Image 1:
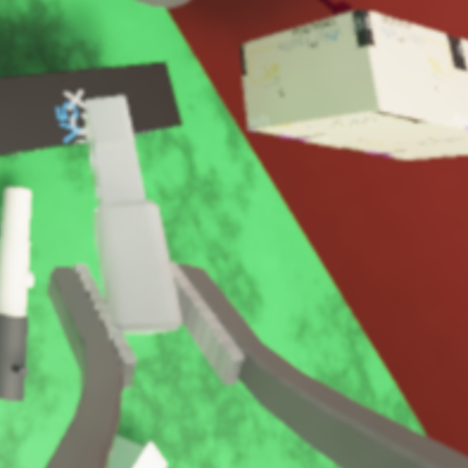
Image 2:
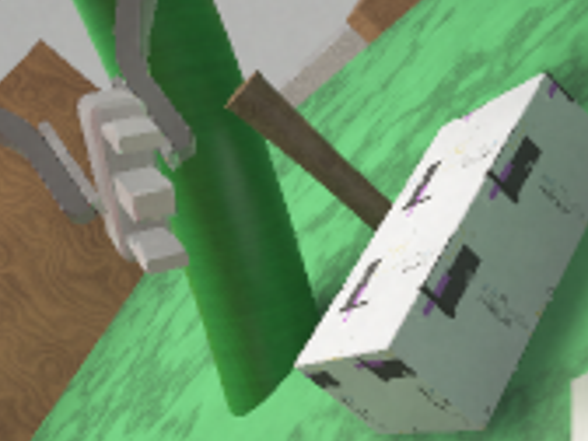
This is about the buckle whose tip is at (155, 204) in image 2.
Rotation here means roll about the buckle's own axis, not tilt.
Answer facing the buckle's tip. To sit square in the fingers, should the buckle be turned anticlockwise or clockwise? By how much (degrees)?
anticlockwise, 20.5°
